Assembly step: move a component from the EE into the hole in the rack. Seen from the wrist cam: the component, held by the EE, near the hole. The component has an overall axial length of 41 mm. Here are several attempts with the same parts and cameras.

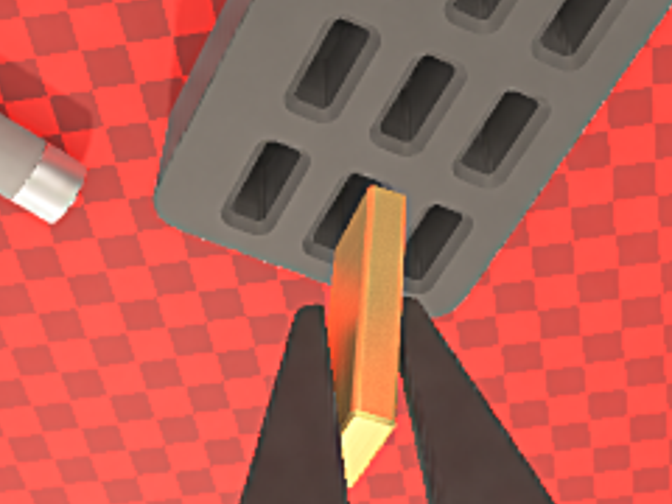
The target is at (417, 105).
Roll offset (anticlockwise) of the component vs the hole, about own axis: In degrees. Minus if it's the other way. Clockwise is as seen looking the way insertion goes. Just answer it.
7
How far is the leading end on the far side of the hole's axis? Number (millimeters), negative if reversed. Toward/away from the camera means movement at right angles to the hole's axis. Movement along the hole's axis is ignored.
2

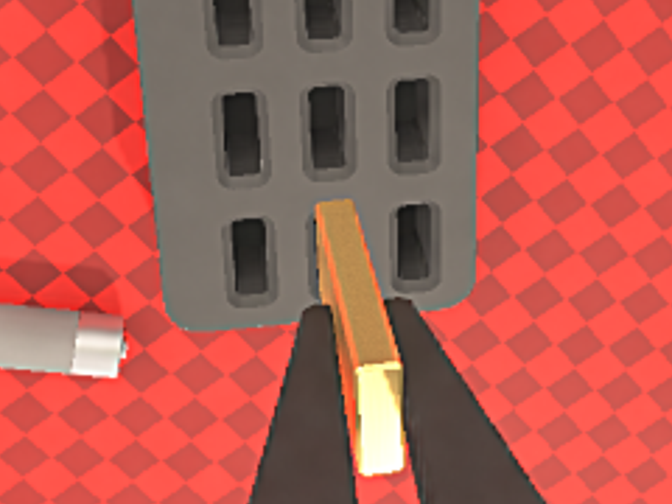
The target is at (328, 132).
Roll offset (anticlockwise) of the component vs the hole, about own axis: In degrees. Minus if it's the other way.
1
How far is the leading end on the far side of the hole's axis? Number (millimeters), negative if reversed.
-4

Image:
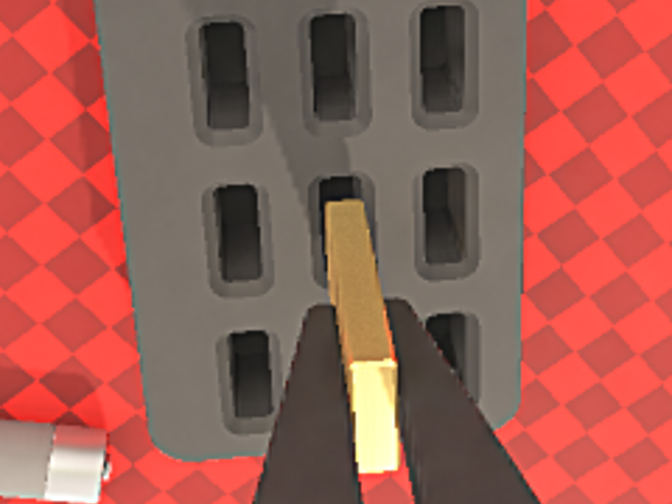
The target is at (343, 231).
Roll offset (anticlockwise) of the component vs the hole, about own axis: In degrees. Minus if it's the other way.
0
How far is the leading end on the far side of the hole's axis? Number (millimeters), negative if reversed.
0

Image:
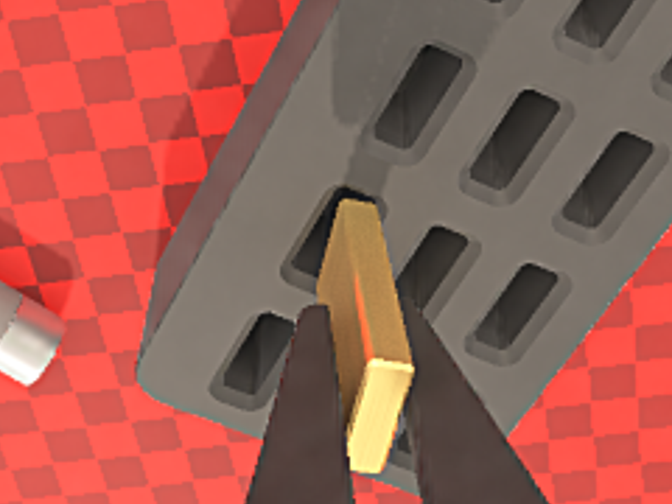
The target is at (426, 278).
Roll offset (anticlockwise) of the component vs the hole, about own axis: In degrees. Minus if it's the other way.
13
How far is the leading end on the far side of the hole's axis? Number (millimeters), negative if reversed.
-9

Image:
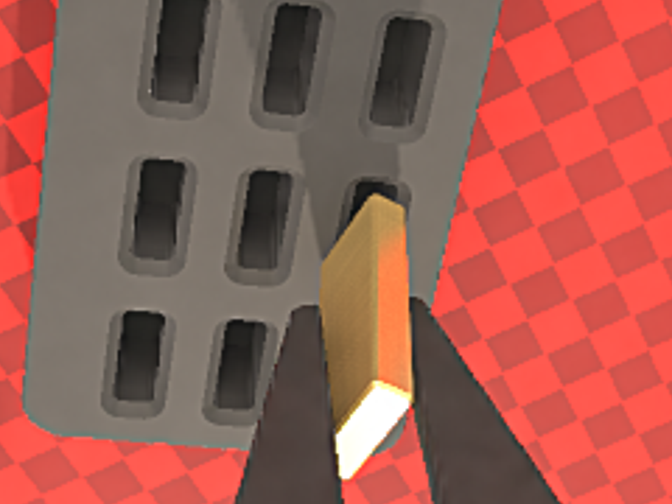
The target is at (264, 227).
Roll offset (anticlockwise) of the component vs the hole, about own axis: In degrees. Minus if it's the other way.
-19
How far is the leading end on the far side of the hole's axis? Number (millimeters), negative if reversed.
3

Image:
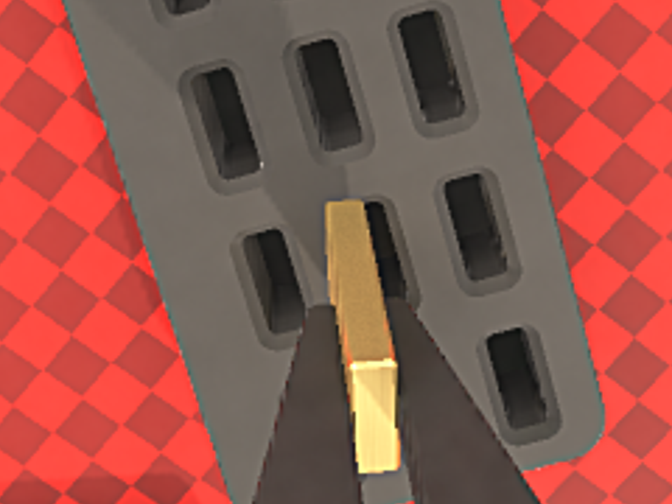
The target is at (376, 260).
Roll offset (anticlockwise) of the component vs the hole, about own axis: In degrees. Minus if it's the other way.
-13
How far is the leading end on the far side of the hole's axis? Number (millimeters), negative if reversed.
-5

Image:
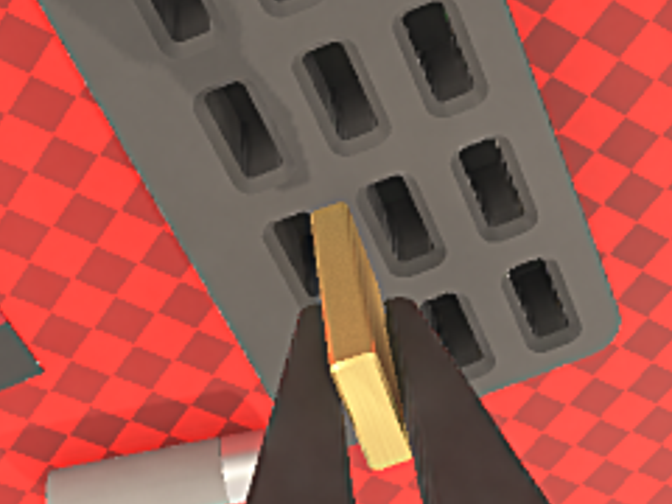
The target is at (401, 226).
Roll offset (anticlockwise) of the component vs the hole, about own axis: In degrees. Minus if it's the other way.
-4
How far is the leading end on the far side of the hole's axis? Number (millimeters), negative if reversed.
-8

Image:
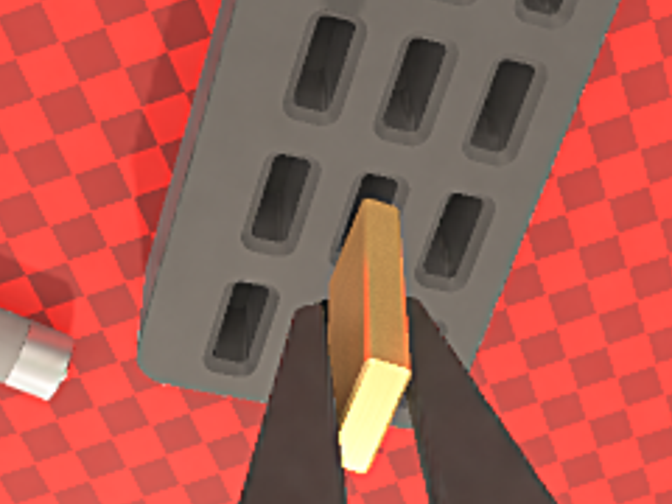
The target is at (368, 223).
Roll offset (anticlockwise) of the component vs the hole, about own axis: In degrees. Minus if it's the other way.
-2
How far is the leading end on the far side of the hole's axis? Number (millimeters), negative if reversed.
-15
